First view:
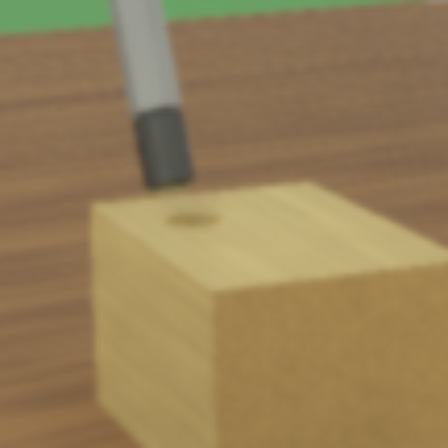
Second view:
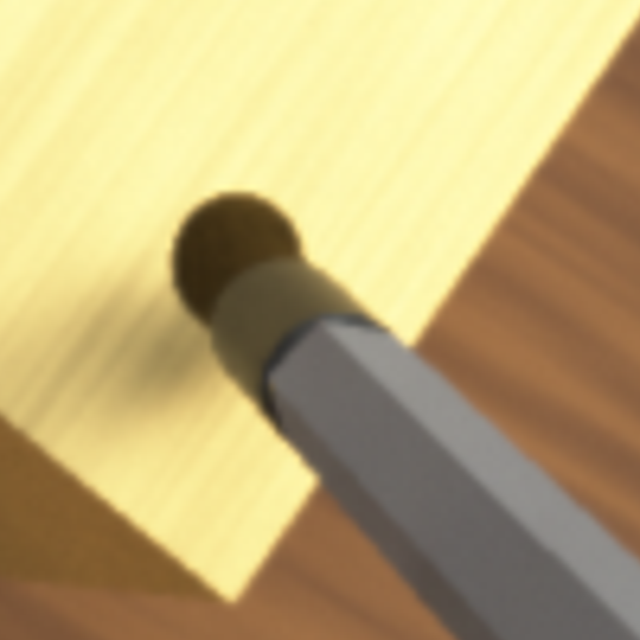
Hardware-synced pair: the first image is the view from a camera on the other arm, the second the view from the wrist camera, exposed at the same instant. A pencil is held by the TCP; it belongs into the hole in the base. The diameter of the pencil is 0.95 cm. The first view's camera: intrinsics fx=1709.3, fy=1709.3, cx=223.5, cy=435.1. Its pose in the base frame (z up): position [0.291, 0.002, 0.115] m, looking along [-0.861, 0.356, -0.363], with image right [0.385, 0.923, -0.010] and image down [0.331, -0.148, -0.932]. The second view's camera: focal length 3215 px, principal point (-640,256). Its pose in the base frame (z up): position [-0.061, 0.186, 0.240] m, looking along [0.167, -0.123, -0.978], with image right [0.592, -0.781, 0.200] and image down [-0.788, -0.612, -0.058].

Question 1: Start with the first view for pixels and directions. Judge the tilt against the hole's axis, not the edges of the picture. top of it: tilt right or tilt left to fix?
right
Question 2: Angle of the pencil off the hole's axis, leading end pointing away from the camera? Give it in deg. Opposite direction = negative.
-20
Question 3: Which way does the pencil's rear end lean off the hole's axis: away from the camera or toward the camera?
Away
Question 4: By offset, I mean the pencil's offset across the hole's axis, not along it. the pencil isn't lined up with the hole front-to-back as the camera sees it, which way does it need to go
forward, toward the camera
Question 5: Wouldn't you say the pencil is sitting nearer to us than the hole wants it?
No
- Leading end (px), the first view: (171,190)
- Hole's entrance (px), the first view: (192,220)
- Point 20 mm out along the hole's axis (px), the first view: (190,109)
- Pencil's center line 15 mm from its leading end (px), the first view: (155,107)
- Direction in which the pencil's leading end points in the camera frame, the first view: [0.19, 0.98, 0.03]
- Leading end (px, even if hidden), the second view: (277,323)
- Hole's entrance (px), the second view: (238,264)
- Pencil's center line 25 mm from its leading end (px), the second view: (394,445)
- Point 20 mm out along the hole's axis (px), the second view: (390,246)
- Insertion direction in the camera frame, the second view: [-0.20, 0.06, 0.98]
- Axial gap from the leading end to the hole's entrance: 5 mm
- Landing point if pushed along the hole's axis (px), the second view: (241,326)
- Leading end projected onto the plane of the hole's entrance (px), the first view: (172,217)
